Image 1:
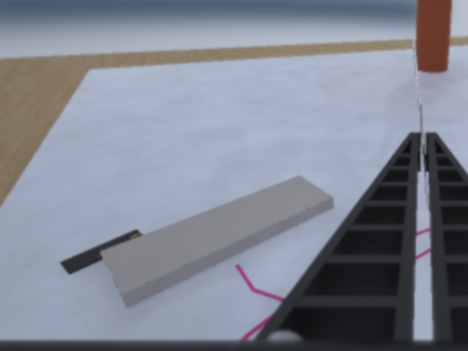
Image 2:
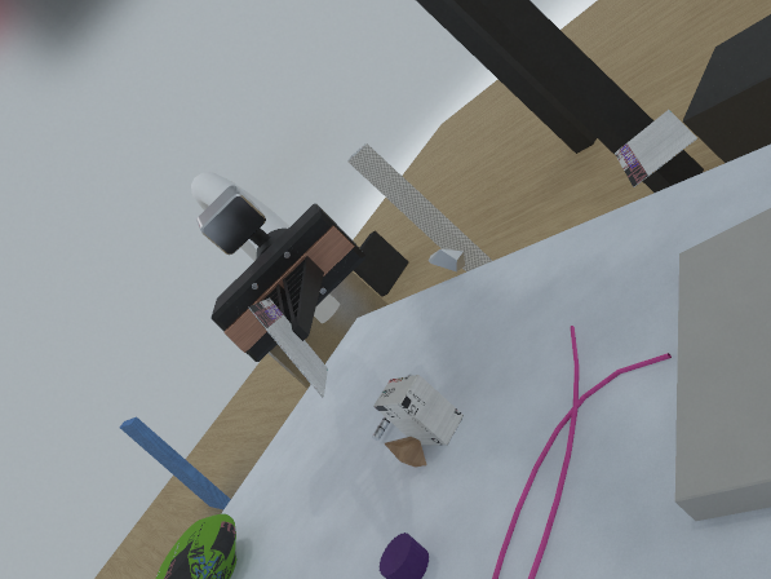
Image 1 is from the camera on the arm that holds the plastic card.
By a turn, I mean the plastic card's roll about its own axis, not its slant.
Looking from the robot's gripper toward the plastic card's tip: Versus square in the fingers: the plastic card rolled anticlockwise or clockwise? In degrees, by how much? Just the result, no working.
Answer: 3° anticlockwise
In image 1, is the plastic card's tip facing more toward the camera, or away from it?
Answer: away
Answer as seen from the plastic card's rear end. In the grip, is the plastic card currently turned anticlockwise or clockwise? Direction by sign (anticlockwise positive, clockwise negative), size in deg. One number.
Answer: 3
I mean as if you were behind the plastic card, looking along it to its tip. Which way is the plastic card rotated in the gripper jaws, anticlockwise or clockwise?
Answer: anticlockwise
